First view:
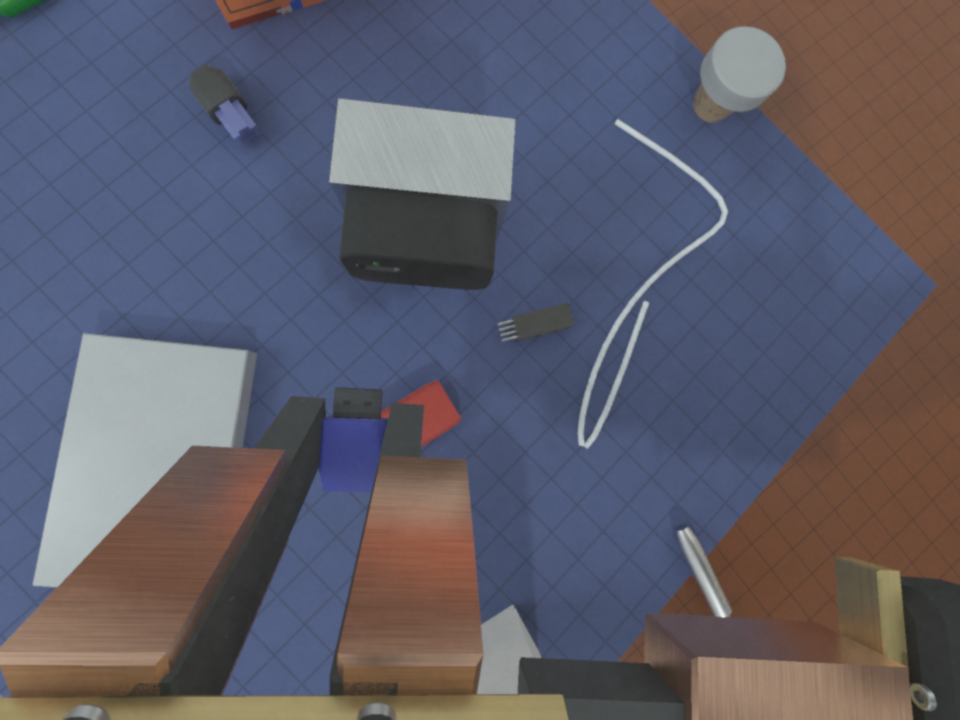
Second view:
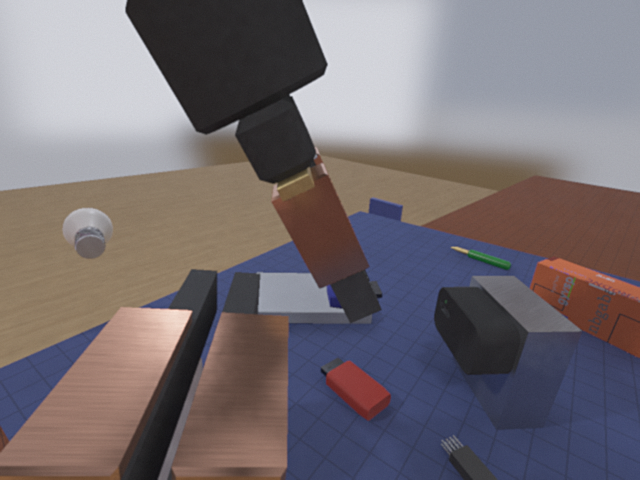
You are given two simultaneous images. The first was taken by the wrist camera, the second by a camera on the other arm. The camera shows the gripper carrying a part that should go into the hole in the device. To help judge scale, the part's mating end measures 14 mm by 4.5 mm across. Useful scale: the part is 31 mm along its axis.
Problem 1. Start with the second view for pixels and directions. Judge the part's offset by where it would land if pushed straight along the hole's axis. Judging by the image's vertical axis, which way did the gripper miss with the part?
Up
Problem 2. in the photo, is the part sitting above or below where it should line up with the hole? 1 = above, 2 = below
1
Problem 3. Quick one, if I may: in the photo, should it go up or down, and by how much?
Down, 11.7 mm
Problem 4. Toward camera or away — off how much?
7.3 mm toward the camera.
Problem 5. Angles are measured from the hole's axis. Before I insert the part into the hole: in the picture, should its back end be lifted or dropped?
Lifted
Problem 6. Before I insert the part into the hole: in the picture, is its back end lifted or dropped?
Dropped
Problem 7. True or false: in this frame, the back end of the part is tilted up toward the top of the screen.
False
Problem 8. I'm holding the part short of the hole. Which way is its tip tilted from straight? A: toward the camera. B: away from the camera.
A
